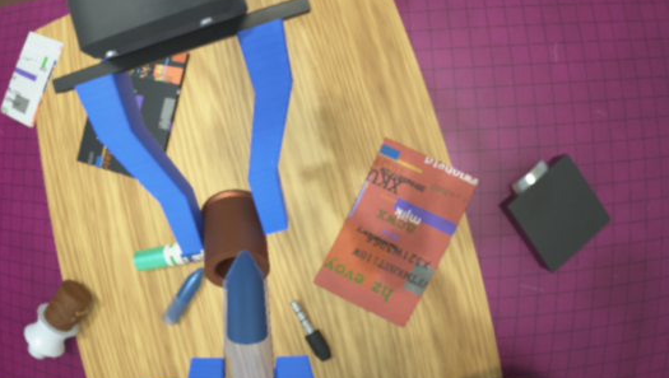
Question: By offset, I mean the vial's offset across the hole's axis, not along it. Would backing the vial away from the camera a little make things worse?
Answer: No
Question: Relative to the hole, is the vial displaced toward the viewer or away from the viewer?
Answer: Toward the viewer
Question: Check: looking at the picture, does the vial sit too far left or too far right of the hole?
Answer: Too far right
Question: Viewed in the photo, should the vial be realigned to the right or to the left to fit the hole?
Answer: Left
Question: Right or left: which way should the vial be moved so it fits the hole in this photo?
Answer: left
